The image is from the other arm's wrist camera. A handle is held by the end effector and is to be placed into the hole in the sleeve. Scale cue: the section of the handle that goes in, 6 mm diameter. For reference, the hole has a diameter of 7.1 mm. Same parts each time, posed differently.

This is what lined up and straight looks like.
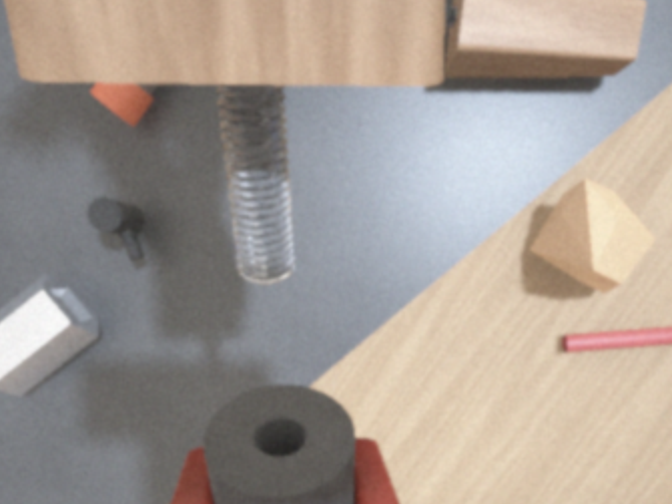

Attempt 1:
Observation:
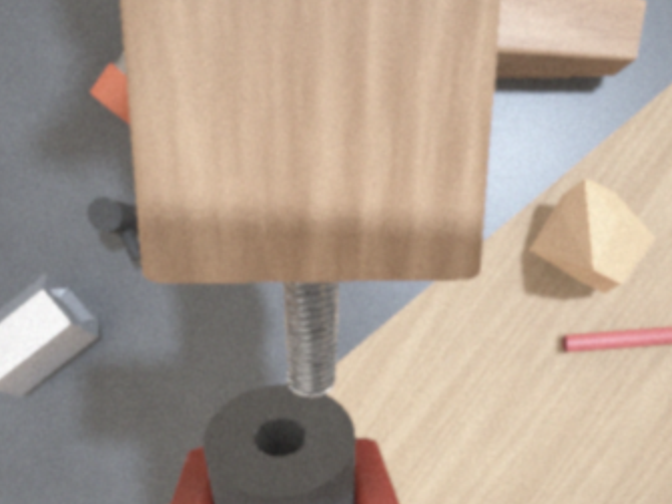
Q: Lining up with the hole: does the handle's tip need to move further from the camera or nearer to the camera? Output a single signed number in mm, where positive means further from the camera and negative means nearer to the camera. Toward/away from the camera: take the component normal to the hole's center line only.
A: 2.2

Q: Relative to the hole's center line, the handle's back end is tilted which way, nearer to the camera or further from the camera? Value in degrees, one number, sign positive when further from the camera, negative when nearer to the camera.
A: 2

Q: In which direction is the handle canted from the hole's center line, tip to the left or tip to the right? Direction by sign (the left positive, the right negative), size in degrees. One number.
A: 1

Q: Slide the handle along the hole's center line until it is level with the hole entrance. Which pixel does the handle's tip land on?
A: [313, 445]

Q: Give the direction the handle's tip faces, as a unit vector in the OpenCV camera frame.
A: [-0.06, 0.75, 0.66]

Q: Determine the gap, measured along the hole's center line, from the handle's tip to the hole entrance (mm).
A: 11.6 mm

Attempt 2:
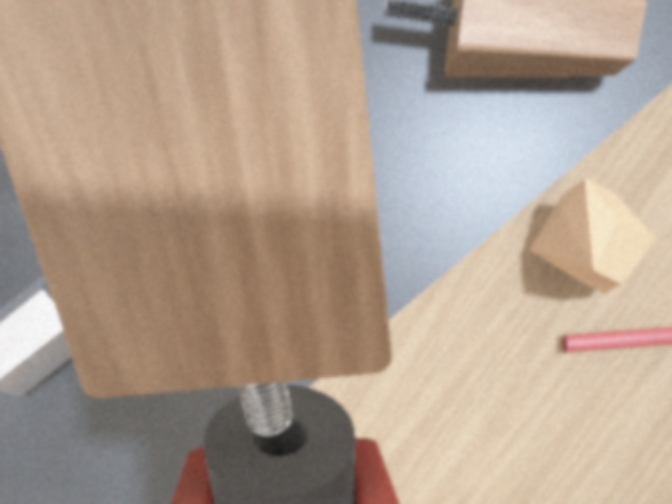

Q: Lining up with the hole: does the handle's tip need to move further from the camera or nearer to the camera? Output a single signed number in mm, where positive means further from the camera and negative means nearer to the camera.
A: 0.3

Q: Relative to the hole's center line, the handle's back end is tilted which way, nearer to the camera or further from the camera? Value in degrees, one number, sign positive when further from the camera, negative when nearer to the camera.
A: -6

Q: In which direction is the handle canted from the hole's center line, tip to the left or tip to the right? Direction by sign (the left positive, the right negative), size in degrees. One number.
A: -3

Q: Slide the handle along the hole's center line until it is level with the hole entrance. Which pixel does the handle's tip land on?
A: [271, 437]

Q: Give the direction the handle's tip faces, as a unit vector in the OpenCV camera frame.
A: [0.00, 0.65, 0.76]

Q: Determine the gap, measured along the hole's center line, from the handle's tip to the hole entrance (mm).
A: 3.8 mm

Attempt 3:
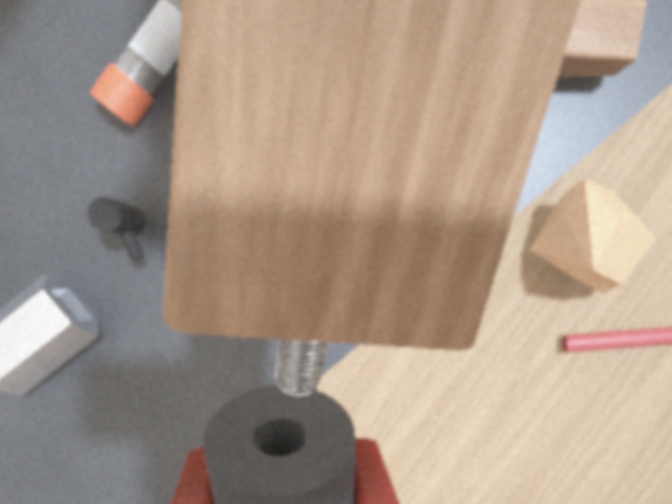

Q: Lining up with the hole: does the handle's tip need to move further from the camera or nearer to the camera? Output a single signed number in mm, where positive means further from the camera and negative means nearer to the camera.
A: -1.4

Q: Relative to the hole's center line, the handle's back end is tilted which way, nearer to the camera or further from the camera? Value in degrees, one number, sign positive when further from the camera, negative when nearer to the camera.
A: -10

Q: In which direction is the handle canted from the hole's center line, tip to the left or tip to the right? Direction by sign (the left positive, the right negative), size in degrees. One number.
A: 8

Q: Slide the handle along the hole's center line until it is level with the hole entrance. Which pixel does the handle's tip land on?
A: [299, 426]

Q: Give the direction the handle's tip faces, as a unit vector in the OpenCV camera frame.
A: [-0.20, 0.61, 0.76]

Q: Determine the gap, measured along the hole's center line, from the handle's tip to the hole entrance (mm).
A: 8.9 mm

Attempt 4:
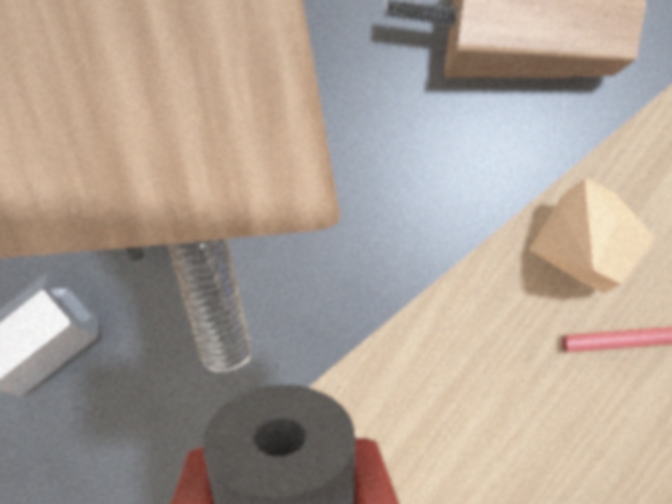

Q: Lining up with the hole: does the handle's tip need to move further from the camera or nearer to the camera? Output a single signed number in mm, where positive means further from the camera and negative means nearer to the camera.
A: 0.4

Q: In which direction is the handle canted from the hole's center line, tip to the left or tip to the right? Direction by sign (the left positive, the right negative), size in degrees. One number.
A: -4

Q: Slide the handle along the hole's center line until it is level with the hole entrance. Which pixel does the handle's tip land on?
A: [240, 442]

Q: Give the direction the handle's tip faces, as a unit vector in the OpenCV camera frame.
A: [0.03, 0.73, 0.68]

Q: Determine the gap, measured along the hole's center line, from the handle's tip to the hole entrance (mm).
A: 15.2 mm

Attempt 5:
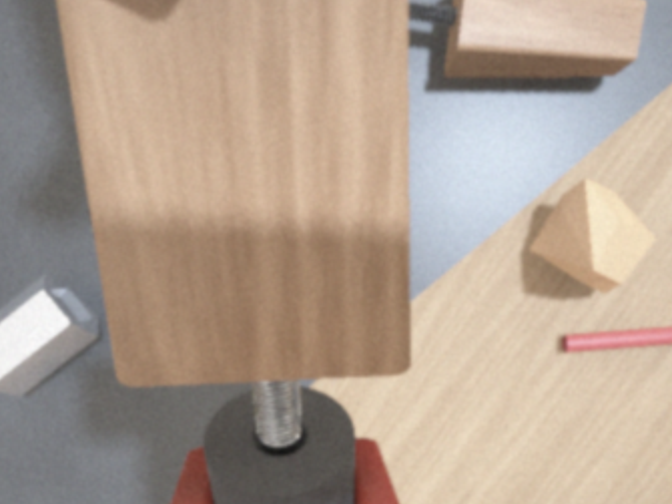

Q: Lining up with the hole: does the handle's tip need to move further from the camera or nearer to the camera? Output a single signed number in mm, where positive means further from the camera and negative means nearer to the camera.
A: 0.0

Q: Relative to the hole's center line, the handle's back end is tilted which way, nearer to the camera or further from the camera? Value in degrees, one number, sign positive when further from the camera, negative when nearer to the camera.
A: -1

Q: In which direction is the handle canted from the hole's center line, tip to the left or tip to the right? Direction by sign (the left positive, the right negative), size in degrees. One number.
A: 0

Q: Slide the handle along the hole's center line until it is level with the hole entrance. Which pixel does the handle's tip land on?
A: [280, 435]

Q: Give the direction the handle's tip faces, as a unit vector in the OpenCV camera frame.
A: [-0.05, 0.72, 0.70]

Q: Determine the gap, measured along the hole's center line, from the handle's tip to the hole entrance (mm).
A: 0.9 mm

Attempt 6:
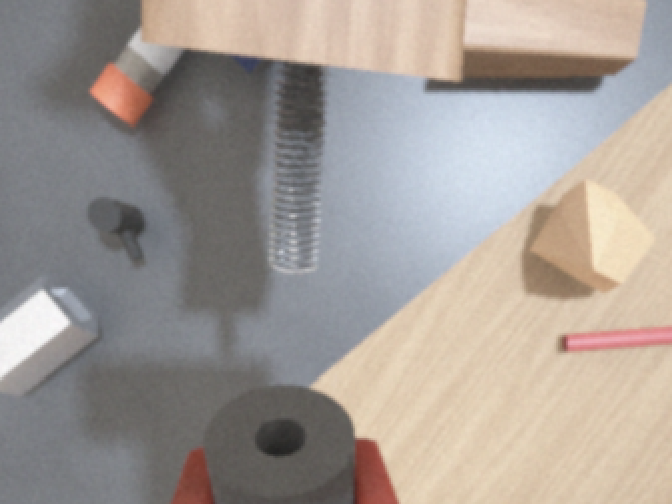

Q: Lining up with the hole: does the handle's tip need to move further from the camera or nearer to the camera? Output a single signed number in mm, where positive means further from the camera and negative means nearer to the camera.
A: -8.1

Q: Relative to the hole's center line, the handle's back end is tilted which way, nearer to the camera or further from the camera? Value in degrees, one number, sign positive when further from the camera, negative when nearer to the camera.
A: 13

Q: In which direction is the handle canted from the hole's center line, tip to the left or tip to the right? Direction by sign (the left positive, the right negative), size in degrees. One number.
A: 6

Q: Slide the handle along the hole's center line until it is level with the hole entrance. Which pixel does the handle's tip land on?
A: [299, 393]

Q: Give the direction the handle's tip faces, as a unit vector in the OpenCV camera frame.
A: [-0.11, 0.86, 0.49]

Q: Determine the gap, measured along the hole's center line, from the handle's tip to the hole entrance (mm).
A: 21.6 mm

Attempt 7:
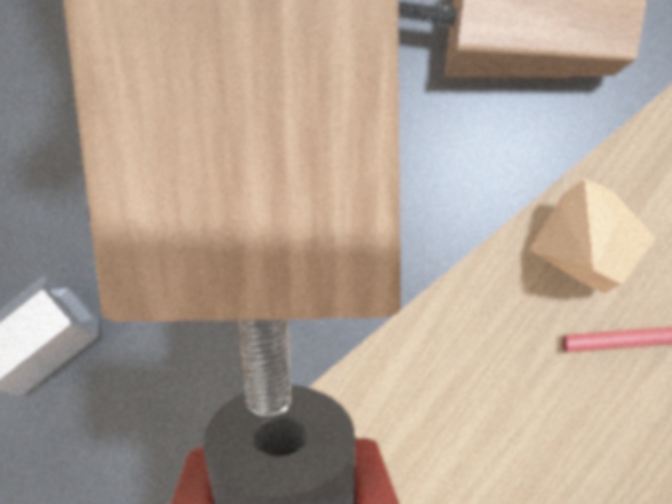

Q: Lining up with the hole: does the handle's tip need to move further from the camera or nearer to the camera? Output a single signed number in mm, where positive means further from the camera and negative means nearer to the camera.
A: -1.9

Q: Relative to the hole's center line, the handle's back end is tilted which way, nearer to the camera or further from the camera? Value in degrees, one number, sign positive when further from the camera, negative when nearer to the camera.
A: 3

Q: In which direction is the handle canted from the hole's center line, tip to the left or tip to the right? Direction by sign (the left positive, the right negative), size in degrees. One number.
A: 1

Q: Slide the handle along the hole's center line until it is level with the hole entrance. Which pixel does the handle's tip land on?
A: [271, 426]

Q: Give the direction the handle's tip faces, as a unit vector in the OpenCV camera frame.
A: [-0.06, 0.76, 0.64]

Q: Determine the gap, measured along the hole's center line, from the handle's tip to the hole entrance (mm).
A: 4.7 mm
